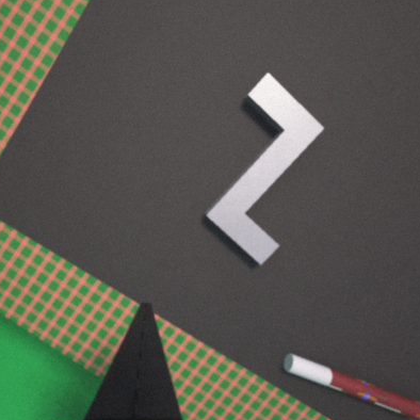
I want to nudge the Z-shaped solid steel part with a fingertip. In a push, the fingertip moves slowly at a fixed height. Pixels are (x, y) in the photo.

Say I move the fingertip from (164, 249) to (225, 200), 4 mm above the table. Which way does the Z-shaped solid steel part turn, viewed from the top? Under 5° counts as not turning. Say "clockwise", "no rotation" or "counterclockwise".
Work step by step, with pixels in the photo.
In the photo, it goes mostly right.
The center of mass is at (261, 172).
The push's line passes through the center of mass.
Pushing right, through the center of mass, slides it with almost no turn.
Answer: no rotation
